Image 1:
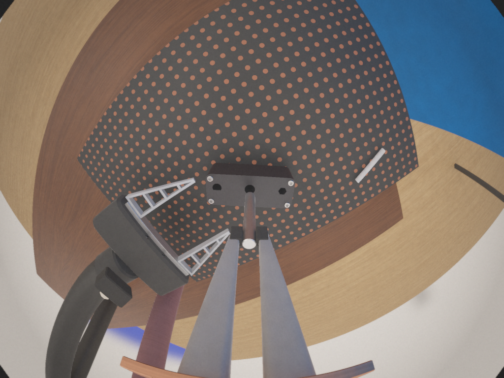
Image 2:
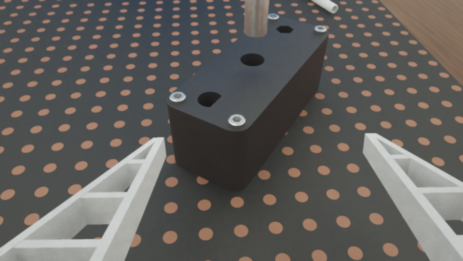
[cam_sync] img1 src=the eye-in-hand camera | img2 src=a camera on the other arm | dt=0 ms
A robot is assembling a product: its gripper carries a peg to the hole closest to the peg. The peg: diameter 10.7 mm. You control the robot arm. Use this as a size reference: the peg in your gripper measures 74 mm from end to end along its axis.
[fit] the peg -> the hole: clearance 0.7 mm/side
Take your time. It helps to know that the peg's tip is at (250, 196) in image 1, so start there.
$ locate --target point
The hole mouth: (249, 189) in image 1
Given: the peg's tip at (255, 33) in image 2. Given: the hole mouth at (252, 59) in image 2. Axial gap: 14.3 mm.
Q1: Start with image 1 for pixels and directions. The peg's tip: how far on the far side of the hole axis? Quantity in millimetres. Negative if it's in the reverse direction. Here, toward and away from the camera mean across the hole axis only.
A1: 0.7

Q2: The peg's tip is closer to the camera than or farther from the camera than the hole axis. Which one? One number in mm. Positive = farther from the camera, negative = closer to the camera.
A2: 0.7

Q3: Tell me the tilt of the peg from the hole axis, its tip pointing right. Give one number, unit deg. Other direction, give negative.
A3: 0
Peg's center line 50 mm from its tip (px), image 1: (249, 224)
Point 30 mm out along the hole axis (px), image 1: (249, 203)
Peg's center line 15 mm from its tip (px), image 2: (256, 2)
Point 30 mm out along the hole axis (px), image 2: (255, 0)
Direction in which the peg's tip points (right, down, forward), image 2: [-0.01, 0.74, 0.67]
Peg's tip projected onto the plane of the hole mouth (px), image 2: (254, 59)
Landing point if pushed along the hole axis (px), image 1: (250, 190)
